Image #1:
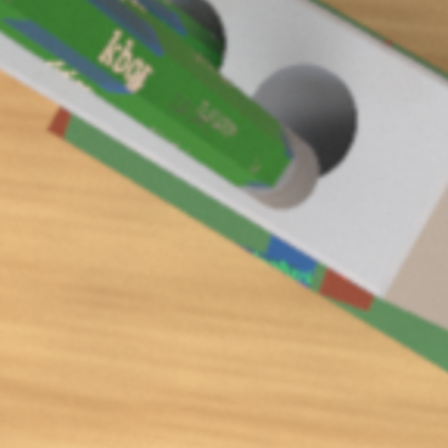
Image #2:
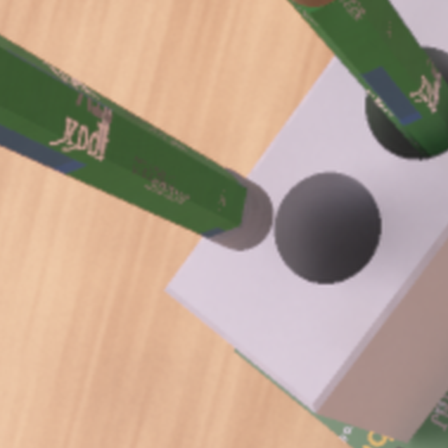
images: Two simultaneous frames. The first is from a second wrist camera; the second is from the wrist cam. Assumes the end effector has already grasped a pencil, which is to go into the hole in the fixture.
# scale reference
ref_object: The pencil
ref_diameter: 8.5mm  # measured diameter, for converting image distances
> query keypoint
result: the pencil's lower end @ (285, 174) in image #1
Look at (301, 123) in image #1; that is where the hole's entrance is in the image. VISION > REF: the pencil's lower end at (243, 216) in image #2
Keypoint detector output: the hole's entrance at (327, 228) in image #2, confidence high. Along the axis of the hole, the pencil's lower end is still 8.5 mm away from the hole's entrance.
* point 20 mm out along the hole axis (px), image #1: (236, 77)
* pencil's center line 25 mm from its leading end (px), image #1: (207, 117)
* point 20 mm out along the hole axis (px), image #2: (276, 190)
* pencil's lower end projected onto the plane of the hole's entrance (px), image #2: (265, 231)
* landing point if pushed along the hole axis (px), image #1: (310, 190)
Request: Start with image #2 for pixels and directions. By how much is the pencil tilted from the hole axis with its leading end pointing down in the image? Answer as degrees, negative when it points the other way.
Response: -3
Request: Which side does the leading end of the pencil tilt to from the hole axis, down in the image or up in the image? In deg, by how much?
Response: 3 degrees up
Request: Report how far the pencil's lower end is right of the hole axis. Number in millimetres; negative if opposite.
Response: -8
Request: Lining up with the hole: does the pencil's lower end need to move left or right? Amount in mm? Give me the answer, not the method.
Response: 8 mm right
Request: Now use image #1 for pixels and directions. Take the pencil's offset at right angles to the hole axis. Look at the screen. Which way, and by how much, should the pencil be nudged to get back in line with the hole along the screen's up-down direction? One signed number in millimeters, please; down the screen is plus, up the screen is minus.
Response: -8 mm
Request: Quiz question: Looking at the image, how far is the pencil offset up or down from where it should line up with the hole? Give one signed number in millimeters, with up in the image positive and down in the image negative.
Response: -8 mm
